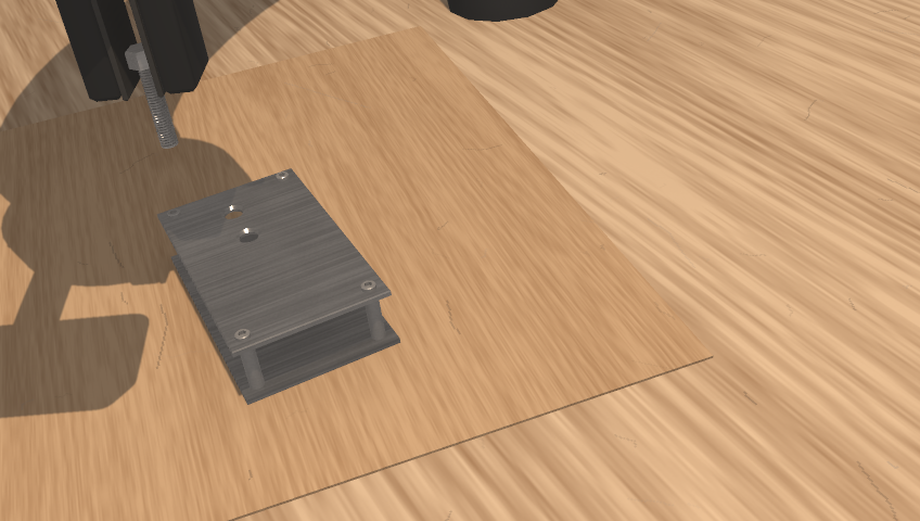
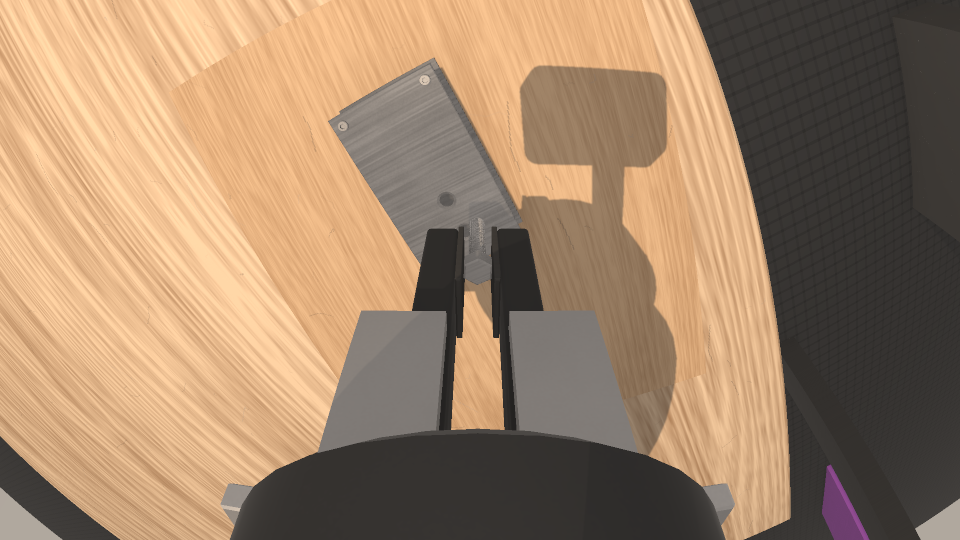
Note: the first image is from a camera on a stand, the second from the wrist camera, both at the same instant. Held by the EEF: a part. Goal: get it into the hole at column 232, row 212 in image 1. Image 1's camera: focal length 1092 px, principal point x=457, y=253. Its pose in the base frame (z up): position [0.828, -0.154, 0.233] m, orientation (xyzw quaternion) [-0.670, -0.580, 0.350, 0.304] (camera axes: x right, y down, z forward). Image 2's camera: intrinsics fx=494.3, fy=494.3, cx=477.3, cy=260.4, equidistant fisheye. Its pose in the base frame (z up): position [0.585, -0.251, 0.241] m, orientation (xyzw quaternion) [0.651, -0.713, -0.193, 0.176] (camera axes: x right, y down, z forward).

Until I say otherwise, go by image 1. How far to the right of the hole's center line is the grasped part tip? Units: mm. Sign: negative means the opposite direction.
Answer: -14.3
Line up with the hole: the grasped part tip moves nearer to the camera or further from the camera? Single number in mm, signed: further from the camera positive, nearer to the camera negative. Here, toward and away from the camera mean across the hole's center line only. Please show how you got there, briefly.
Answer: Image 1: leading end at x=170, y=144, hole at x=232, y=212
Image 2: leading end at x=477, y=223, hole at x=465, y=232
Let g be the gap along the axis, d the offset away from image 1's camera, and s the offset to the right in image 1
s ≈ -14.3 mm
In image 1 it looks 26.9 mm out along the axis: 0.86 g + 0.5 d + 0.01 s = 26.9
In image 2 it looks -3.5 mm out along the axis: 0.45 g + 0.82 d + 0.34 s = -3.5
Solving: g = 44.8 mm, d = -22.9 mm
Answer: 22.9
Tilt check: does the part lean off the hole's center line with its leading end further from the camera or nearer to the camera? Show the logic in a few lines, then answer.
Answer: If it were straight, the part would be seen about 64° from end-on
It's seen about 66° from end-on
Its rear end leans 66 - 64 = 2° further from the camera, so its leading end points nearer to the camera
Answer: nearer
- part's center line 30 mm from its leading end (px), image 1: x=144, y=60
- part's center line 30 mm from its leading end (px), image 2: x=477, y=265
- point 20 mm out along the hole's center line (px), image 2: x=464, y=251
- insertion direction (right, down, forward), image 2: [0.00, -0.50, 0.86]
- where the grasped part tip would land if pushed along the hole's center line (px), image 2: x=477, y=182
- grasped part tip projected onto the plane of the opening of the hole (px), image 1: x=203, y=253
